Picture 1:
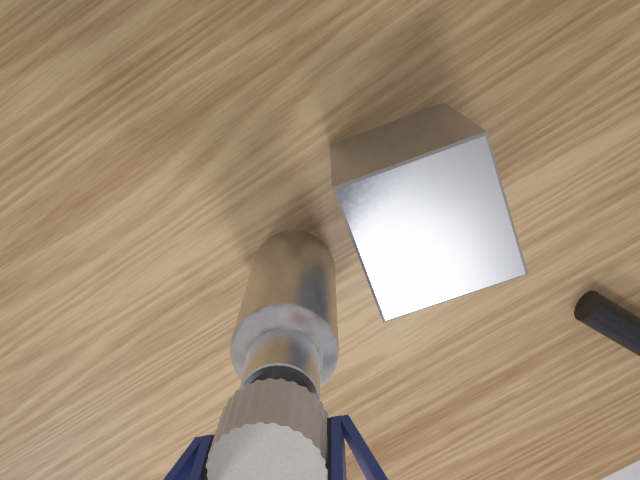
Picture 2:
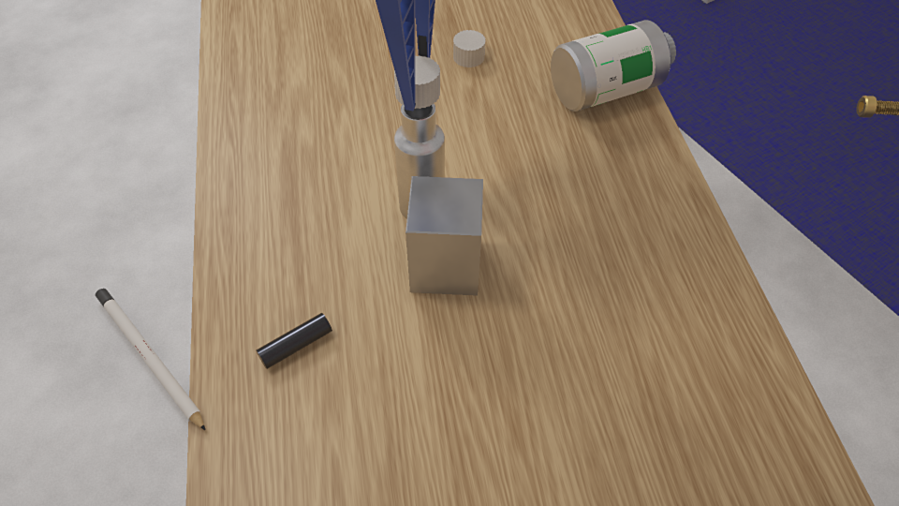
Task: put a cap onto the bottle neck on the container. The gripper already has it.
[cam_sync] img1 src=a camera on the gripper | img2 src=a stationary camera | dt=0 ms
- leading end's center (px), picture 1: (275, 426)
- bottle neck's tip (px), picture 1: (278, 400)
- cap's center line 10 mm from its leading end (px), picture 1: (270, 454)
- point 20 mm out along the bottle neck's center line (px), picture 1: (272, 452)
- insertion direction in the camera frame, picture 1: [0.00, -0.33, 0.95]
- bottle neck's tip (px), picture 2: (418, 108)
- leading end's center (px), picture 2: (417, 93)
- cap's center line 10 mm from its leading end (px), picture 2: (417, 79)
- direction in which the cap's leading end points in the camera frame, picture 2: [-0.01, 0.62, 0.79]
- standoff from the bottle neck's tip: 10.6 mm
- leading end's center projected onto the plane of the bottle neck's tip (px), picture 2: (418, 107)
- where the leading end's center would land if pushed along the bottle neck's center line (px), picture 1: (278, 400)

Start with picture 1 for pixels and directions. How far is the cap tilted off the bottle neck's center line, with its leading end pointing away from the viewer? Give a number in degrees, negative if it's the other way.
-0.5

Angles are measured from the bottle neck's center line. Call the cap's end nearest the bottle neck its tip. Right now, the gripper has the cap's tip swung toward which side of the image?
Right

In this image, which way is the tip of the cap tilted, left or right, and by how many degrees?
Right, 2.2 degrees

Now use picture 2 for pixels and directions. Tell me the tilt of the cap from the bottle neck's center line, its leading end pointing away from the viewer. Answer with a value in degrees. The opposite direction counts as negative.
-2.1
